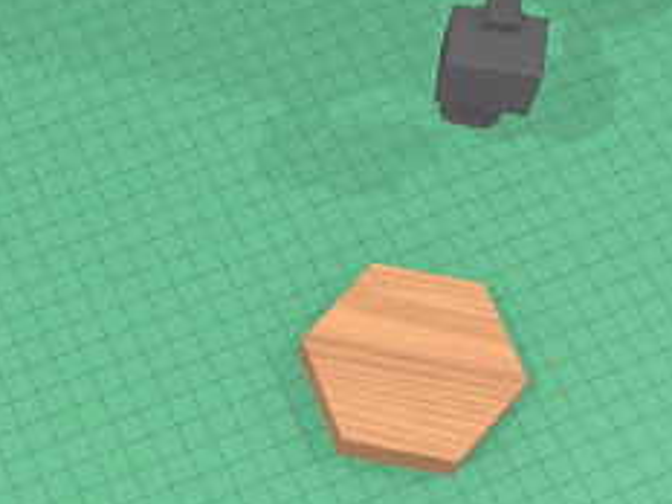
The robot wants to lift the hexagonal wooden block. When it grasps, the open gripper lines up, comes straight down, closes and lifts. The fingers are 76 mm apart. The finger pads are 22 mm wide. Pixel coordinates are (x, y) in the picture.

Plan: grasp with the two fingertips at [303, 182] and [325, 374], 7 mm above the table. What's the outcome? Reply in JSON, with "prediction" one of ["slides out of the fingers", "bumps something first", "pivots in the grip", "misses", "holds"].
{"prediction": "bumps something first"}
